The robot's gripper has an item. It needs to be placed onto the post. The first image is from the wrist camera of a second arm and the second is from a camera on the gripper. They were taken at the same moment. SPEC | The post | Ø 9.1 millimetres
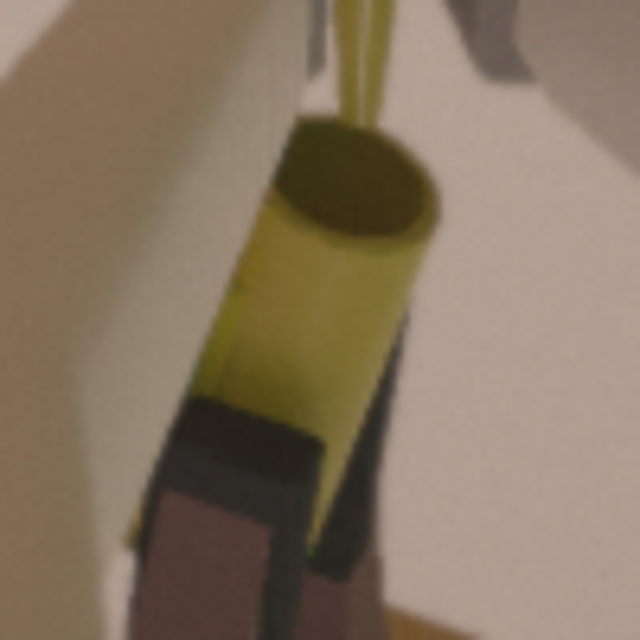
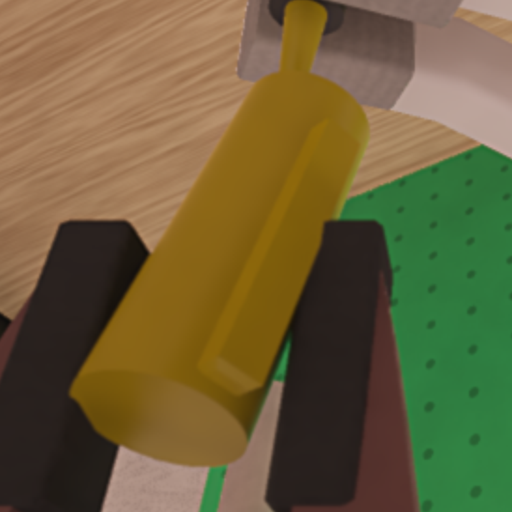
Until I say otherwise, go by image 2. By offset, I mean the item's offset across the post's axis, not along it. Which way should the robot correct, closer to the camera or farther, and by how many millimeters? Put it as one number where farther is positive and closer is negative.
+1 mm

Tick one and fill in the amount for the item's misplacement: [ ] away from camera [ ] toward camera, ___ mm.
Toward camera, 1 mm

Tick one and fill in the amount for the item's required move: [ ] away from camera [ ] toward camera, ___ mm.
Away from camera, 1 mm

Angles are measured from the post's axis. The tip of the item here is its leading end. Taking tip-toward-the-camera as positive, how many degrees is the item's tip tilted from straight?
-14 degrees

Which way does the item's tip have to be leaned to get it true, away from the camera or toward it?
Toward

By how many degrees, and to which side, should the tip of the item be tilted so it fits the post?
11° to the left

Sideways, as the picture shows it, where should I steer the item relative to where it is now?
Further left

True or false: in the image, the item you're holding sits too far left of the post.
False

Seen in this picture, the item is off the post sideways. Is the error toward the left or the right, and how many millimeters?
Toward the right, 2 mm
